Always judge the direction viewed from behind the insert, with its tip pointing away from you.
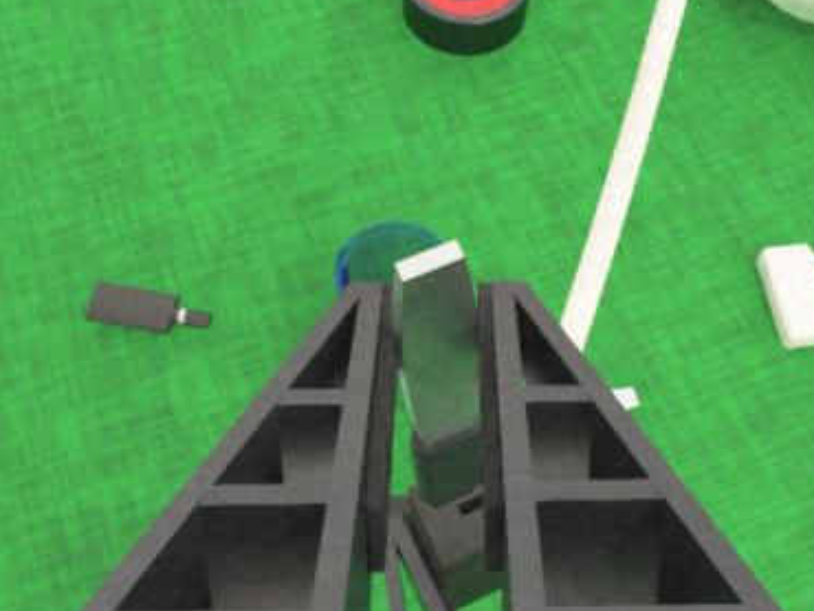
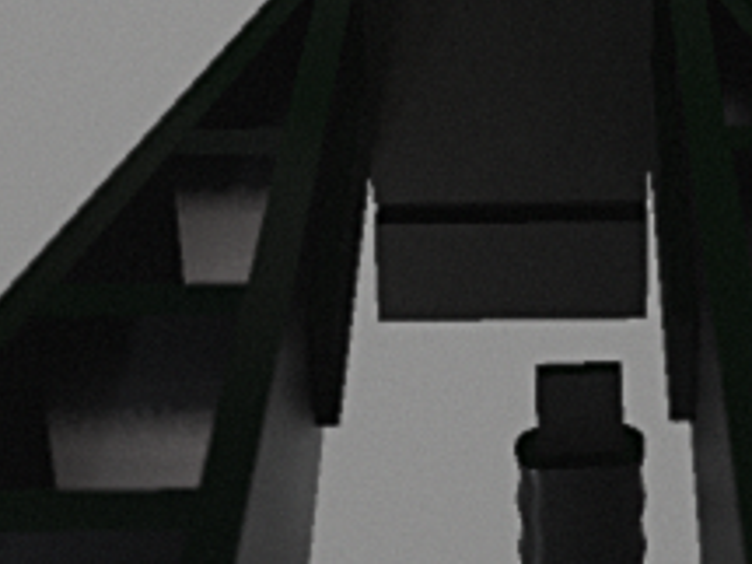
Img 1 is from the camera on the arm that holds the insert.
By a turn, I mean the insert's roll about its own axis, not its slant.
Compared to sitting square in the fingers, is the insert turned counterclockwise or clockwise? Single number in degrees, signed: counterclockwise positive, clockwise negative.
23

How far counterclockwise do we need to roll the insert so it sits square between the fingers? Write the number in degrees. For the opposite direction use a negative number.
-23
